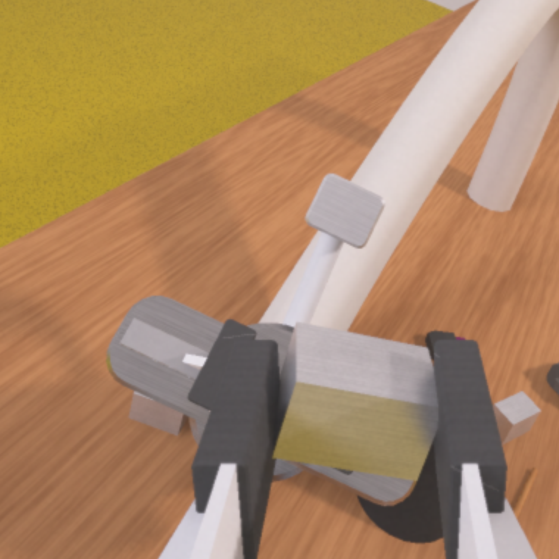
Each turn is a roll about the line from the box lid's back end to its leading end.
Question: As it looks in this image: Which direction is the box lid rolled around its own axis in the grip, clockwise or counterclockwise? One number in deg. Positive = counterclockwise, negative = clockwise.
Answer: -17
